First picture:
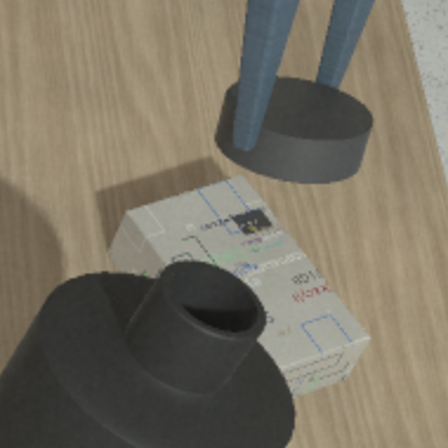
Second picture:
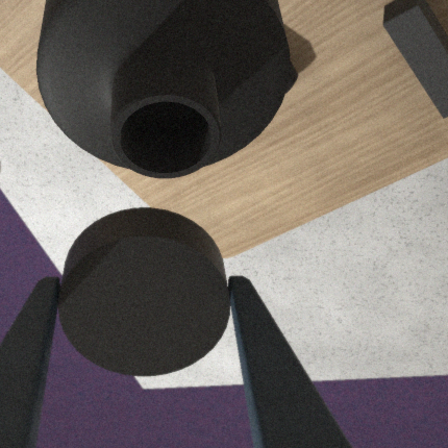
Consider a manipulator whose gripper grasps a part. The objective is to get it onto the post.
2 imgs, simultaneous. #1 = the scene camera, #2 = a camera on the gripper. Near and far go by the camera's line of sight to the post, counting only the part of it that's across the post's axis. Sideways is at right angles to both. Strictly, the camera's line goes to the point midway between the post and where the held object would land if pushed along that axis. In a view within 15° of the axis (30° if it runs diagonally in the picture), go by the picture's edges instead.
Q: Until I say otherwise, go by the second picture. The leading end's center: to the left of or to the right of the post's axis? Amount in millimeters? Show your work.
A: Leading end at (144, 277), post at (165, 139)
Gap along the axis ≈ 48.0 mm
Pushed straight on, it lands at (144, 126)
Its miss has a component of 21.5 px to the left
Scale that way ≈ 4.06 px/mm
Offset = 21.5 / 4.06 = 5.3 mm
Answer: 5.3 mm left

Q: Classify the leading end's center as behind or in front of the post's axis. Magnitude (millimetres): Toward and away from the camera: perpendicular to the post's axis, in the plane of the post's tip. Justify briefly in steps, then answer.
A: The second picture: leading end at (144, 277), post at (165, 139)
The first picture: leading end at (286, 150), post at (214, 298)
Let g be the gap along the axis, d the offset away from the second picture's camera, and s the offset to the right in the second picture
s ≈ -5.3 mm
In the second picture it looks 27.5 mm out along the axis: 0.64 g + 0.77 d + 0.02 s = 27.5
In the first picture it looks 37.2 mm out along the axis: 0.83 g - 0.12 d + 0.55 s = 37.2
Solving: g = 47.8 mm, d = -3.9 mm
Answer: 3.9 mm in front

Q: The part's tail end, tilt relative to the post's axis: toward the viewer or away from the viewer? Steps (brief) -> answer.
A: If it were straight, the part would be seen about 50° from end-on
It's seen about 34° from end-on
Its tail end leans 50 - 34 = 16° toward the viewer, so its leading end points away from the viewer
Answer: toward
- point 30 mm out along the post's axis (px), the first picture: (274, 210)
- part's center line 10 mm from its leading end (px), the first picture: (297, 112)
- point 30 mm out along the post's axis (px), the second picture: (168, 226)
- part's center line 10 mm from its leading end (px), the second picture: (144, 306)
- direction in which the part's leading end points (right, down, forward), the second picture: [-0.03, -0.52, 0.85]
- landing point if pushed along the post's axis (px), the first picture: (190, 295)

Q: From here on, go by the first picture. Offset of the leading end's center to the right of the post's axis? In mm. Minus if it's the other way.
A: -5.0

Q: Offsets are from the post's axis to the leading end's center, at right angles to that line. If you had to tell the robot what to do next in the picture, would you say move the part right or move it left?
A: I'd say move it right.
